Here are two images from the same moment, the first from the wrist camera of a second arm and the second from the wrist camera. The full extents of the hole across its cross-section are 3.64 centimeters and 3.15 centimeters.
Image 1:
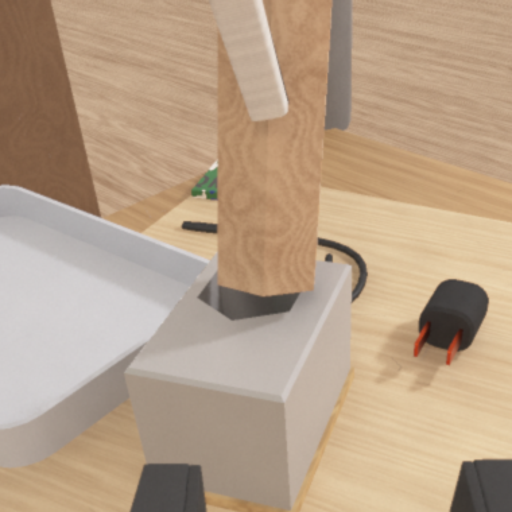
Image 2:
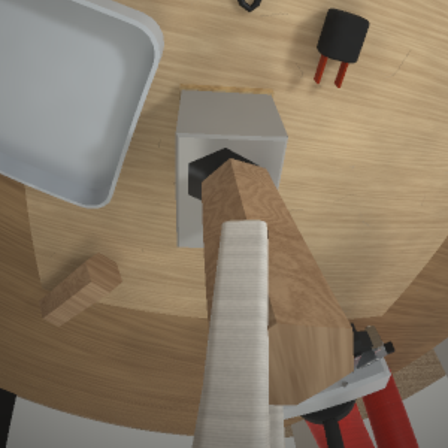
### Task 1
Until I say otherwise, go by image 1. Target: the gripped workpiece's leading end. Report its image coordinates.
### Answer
(268, 279)
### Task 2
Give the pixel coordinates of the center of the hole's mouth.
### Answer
(252, 289)
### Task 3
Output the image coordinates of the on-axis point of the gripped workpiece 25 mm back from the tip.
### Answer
(270, 198)
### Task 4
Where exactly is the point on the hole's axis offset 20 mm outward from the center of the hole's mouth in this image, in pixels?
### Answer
(247, 233)
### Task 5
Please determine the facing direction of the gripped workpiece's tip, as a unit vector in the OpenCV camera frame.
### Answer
[-0.04, 0.89, 0.45]
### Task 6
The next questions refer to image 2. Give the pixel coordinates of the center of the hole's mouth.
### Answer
(222, 180)
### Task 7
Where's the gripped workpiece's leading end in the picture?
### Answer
(237, 192)
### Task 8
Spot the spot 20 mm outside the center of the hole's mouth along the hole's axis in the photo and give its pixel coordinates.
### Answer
(225, 210)
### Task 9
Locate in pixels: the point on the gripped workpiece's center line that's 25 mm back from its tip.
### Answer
(244, 218)
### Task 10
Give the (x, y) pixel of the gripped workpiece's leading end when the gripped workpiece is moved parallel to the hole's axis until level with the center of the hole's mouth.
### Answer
(236, 184)
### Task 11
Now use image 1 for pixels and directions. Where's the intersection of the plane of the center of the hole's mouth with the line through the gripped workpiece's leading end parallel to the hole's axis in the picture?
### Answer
(269, 295)
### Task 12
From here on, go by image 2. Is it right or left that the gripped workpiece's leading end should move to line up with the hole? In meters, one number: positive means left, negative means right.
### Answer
0.0061
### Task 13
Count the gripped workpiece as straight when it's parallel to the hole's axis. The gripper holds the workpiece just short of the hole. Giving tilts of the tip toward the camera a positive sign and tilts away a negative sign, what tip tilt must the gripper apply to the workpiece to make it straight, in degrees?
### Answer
+16°
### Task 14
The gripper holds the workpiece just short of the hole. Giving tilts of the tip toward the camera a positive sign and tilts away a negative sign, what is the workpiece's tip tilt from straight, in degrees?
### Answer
-16°
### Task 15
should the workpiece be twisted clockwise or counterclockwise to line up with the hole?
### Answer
clockwise
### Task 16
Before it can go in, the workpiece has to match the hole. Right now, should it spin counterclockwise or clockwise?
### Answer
clockwise
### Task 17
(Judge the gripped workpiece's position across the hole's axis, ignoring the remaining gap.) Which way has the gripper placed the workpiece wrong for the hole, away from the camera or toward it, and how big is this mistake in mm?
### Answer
Away from the camera, 3.1 mm.
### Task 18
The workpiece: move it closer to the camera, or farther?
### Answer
Closer
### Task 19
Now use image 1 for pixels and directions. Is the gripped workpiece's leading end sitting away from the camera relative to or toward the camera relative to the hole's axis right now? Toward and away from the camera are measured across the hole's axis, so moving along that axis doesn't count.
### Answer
toward
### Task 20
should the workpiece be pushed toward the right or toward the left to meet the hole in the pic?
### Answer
toward the left
